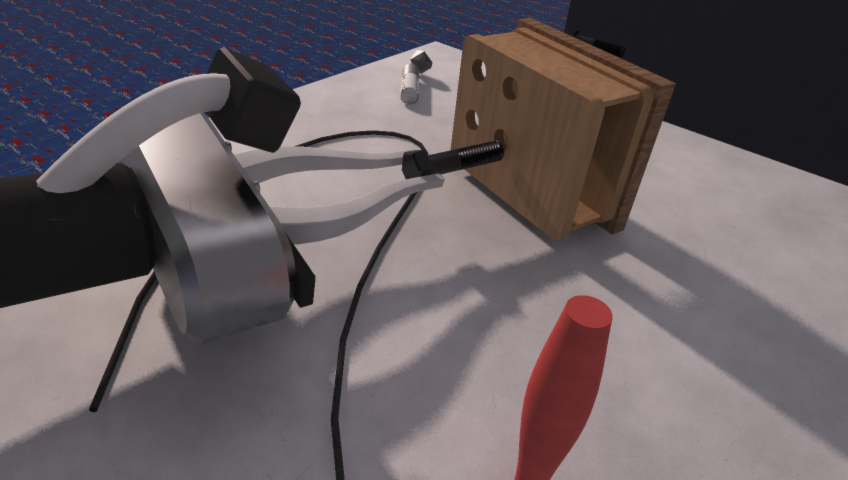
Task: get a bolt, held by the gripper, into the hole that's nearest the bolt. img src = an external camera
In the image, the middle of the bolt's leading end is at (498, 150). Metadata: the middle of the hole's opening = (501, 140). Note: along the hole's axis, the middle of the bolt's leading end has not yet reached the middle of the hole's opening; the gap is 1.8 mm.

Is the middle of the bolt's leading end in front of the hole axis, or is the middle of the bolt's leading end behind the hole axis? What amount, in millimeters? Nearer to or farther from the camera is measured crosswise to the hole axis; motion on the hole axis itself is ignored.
2.3 mm behind
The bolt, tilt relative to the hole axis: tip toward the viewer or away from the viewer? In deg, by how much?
2 degrees toward
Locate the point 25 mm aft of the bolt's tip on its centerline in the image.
(461, 158)
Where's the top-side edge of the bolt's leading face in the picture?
(496, 140)
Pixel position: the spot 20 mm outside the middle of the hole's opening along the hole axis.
(472, 147)
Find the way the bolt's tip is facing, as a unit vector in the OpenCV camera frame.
[0.86, -0.25, 0.45]
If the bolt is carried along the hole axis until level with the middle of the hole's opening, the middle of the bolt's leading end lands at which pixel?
(500, 149)
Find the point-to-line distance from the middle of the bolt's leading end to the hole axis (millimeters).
5.8
